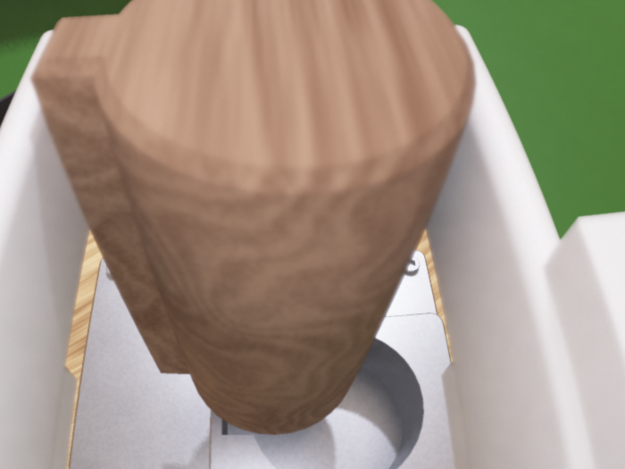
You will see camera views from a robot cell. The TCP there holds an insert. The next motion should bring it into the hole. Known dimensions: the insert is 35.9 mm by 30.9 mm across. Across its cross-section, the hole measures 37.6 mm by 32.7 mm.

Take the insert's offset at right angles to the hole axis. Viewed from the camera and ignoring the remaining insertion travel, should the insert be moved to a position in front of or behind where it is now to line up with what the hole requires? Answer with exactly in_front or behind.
in_front

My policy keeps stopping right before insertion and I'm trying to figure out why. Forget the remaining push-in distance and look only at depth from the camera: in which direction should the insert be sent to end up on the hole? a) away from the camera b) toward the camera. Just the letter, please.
b

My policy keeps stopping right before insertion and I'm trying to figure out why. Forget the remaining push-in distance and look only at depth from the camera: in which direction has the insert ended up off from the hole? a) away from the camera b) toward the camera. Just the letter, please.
a

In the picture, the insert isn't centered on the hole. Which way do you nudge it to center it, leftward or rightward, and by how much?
Rightward, 14.1 mm

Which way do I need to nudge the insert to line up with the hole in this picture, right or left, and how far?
Right, 14.1 mm

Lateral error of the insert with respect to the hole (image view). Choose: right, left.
Left
